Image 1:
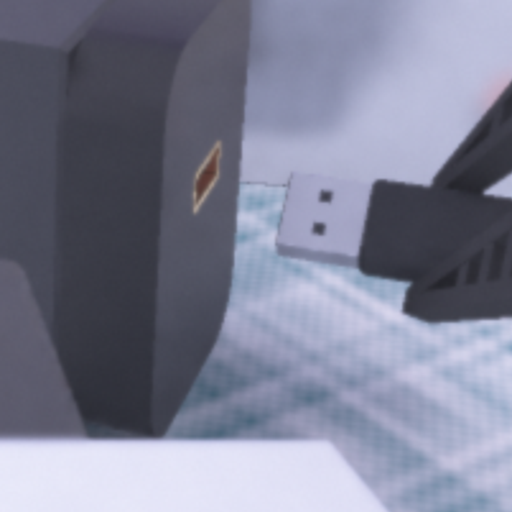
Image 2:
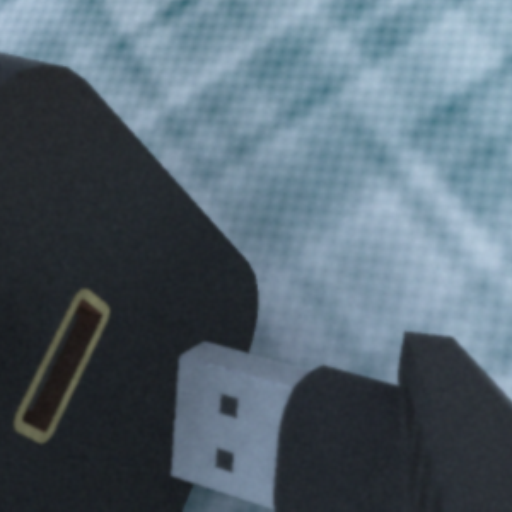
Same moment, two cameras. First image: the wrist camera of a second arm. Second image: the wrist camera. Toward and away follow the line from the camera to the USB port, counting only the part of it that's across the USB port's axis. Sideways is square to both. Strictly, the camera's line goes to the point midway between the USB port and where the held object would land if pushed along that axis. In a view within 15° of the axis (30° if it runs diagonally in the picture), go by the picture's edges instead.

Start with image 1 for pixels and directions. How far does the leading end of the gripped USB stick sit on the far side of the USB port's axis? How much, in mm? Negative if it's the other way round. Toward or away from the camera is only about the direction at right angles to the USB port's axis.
2
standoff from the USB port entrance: 12 mm
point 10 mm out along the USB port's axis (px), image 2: (150, 395)
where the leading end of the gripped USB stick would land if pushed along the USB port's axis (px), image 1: (206, 199)
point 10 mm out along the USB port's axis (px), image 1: (273, 187)
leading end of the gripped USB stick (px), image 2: (186, 407)
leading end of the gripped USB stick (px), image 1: (283, 213)
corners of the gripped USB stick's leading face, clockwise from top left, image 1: (291, 170), (292, 184), (276, 256), (274, 243)
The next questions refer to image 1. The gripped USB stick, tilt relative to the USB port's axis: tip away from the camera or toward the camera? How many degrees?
toward, 2 degrees
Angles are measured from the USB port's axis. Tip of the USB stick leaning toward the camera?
Yes
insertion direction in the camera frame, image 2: [-0.90, -0.19, 0.40]
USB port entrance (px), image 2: (63, 365)
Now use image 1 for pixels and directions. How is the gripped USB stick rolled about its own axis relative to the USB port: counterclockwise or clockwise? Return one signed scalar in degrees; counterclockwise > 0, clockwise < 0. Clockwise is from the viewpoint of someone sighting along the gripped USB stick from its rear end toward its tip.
38
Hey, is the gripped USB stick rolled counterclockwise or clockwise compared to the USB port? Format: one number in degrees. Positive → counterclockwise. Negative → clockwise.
38
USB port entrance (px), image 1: (206, 176)
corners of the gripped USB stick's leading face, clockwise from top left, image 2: (177, 355), (203, 339), (195, 456), (169, 476)
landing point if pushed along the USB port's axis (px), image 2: (86, 372)
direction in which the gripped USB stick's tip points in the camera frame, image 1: [-0.92, -0.14, 0.36]
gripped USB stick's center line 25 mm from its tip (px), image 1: (461, 240)
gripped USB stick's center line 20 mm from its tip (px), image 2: (382, 467)
